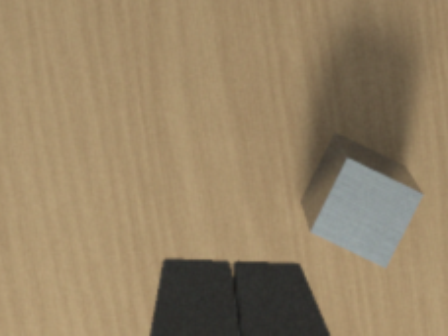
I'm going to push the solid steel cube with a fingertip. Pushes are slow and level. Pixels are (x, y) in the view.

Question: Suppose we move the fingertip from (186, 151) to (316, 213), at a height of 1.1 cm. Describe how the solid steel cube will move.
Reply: It slides, and turns counterclockwise by about 30° (seen from above).
